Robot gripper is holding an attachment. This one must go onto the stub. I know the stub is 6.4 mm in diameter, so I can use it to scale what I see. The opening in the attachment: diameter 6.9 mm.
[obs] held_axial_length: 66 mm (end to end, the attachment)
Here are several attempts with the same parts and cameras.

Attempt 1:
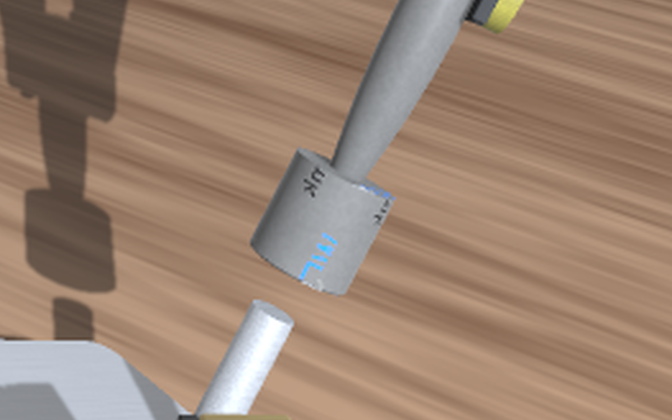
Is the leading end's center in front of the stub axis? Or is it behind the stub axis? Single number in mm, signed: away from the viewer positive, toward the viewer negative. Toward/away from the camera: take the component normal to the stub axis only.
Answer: 0.0
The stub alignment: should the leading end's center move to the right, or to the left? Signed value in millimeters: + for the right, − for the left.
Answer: 0.0
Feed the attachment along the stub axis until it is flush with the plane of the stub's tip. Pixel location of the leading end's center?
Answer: [273, 311]

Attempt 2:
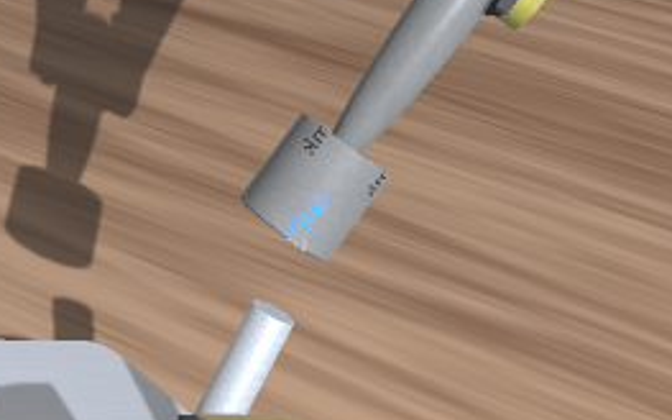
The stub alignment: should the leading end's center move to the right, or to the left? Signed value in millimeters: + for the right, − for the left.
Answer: 4.1
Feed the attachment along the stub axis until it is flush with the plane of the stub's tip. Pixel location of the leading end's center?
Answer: [247, 297]

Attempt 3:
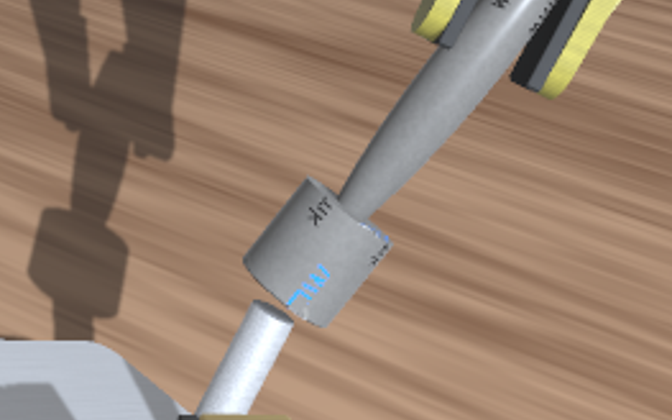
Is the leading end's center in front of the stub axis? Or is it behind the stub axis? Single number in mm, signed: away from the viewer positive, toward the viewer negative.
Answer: 0.1
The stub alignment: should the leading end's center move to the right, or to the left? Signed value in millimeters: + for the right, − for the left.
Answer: 0.0
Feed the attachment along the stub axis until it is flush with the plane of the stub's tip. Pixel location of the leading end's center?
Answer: [273, 311]

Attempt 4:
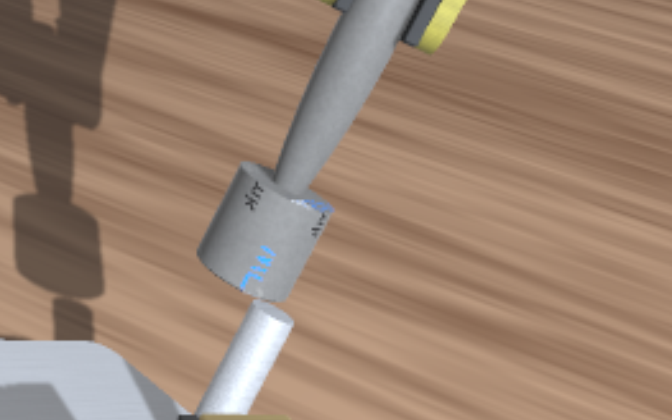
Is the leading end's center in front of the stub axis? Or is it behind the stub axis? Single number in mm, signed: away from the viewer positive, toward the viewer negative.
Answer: 7.8
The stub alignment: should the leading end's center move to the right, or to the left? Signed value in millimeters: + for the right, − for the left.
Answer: 6.4
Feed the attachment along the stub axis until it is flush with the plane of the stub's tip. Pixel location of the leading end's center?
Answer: [239, 278]

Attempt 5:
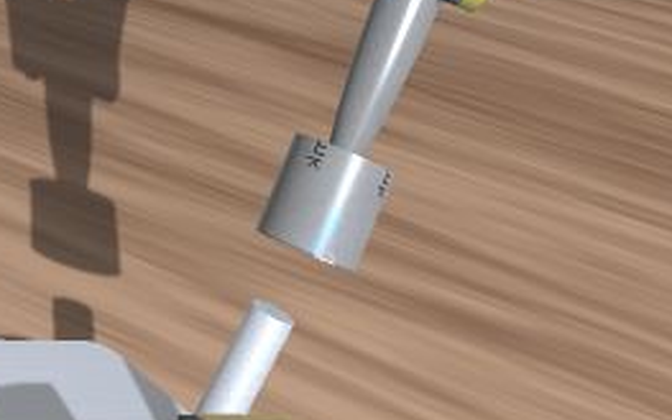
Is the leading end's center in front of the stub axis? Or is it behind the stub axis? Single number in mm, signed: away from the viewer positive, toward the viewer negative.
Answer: 2.1
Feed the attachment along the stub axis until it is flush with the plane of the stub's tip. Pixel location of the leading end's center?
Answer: [274, 308]

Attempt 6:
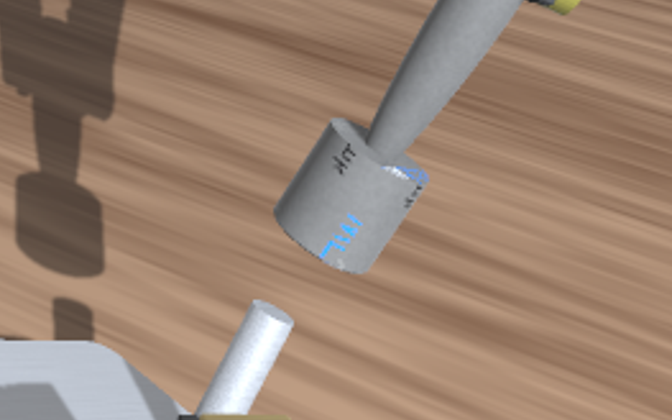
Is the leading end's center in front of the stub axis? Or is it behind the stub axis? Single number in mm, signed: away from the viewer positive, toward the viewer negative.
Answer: -4.9
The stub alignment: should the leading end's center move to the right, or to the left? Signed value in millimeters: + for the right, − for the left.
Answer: -1.0
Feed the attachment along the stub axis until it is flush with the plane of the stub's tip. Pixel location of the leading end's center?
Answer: [275, 323]

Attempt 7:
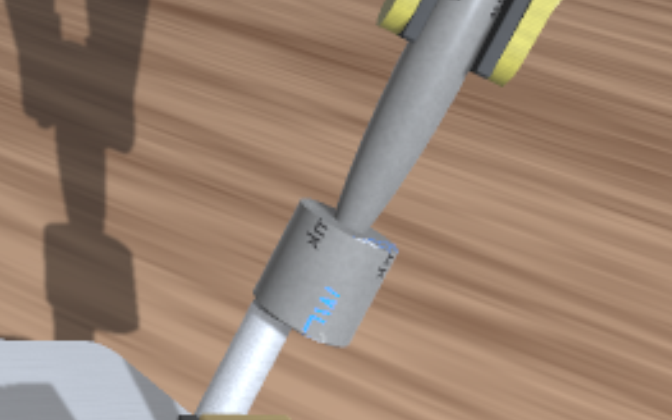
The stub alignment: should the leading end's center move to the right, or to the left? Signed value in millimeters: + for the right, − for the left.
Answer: -3.6
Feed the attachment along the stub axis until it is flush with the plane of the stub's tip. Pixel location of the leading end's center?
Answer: [296, 324]

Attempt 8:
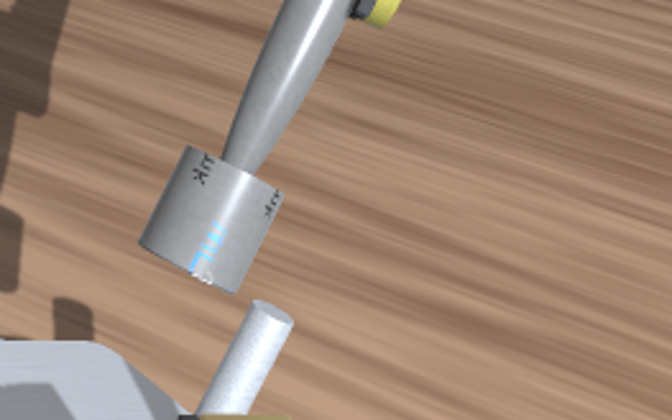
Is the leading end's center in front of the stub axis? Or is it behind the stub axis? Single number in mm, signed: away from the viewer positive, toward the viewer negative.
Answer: -9.4
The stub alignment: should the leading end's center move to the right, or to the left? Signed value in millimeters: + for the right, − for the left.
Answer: 13.0
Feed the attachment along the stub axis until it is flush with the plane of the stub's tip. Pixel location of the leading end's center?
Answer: [180, 279]
